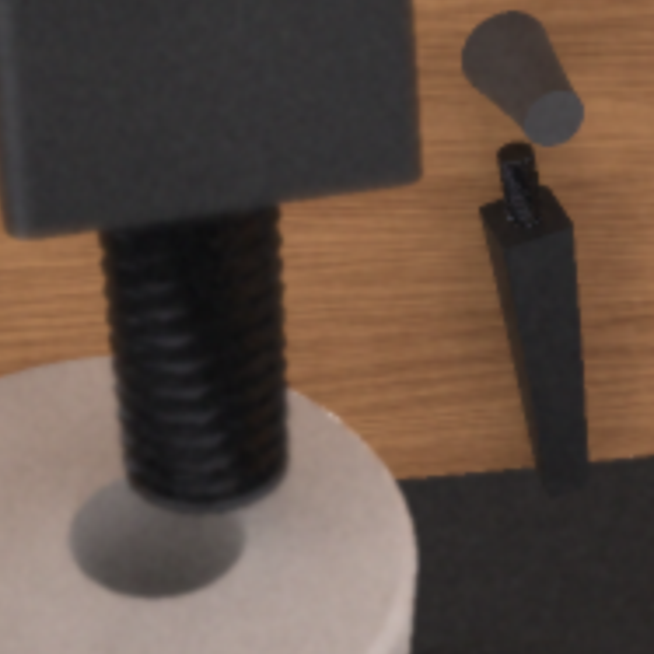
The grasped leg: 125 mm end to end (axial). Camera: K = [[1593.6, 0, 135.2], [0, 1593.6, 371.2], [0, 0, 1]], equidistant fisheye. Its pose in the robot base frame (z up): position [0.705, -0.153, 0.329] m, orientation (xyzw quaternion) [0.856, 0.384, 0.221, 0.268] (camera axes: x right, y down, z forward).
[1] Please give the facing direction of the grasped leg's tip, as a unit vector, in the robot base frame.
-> [0.81, -0.56, 0.16]

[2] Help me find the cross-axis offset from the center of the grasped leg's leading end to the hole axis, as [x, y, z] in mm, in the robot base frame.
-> [-2.0, -2.9, 2.6]

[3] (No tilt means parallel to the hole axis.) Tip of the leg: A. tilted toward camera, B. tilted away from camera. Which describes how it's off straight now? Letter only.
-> A

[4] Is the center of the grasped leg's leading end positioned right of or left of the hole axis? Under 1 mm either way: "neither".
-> Right

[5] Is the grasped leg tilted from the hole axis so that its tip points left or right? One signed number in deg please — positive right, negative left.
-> 1

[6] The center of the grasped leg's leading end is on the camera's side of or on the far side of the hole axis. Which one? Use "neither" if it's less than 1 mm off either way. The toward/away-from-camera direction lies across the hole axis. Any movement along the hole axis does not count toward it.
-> Far side

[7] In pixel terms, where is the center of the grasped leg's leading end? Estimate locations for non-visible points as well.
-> [207, 469]

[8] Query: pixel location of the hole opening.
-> [157, 532]

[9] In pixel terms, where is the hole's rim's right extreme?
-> [247, 527]

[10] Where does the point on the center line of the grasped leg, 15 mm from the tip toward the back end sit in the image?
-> [190, 239]

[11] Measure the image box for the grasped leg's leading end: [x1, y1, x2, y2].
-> [125, 424, 288, 517]

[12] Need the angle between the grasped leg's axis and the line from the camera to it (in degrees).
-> 55

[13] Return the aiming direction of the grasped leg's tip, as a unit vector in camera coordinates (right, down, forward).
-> [0.08, 0.85, 0.51]

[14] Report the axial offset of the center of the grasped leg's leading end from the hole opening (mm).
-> 1.9

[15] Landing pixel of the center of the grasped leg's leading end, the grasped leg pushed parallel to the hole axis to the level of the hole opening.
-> [208, 492]

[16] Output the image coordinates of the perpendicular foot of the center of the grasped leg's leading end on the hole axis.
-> [156, 509]
